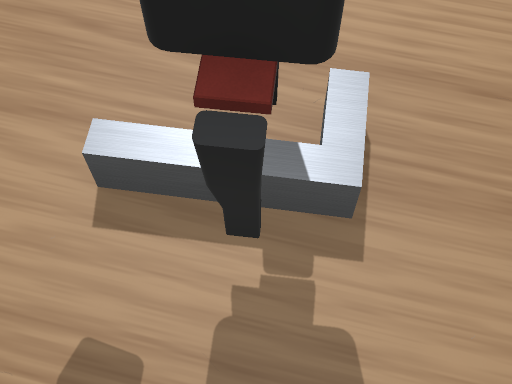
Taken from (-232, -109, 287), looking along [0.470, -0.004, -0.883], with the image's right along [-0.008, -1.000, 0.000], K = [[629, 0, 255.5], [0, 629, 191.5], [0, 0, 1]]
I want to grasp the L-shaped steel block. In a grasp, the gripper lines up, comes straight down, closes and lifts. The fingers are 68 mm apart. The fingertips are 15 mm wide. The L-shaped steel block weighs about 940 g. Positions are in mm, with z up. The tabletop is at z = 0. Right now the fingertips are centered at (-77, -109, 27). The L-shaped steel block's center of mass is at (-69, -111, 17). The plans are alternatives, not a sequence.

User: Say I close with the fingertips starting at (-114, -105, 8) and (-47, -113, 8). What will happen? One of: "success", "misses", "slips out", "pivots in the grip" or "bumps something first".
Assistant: success

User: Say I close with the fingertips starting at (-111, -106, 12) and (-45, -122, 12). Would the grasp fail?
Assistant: No

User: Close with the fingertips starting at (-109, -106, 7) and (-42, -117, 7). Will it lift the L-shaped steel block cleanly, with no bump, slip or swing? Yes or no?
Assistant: Yes
